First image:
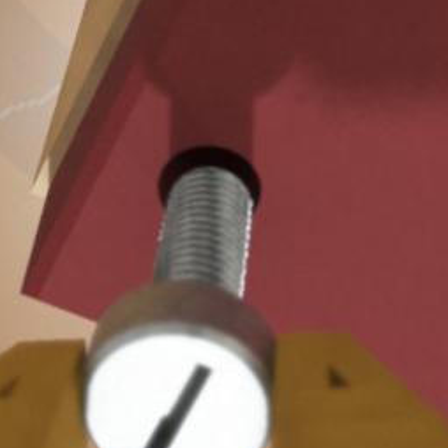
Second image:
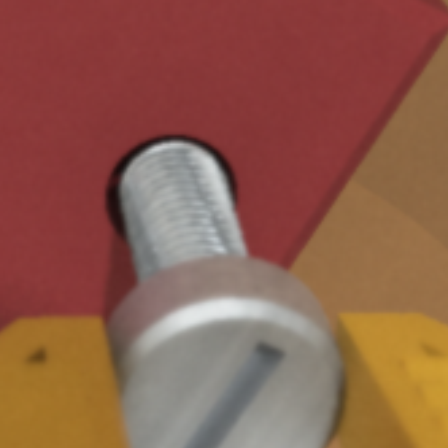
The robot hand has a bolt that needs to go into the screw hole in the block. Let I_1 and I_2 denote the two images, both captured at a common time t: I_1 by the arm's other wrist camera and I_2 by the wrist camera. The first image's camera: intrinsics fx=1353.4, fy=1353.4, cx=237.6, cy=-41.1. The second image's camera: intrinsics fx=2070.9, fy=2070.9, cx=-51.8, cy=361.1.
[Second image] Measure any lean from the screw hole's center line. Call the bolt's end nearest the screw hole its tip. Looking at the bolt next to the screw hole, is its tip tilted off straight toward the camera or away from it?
Its tip is tilted off toward the camera.
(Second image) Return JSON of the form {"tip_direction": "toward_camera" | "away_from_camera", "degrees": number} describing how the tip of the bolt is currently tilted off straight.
{"tip_direction": "toward_camera", "degrees": 5.0}
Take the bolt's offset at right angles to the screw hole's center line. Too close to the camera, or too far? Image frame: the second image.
Too close.
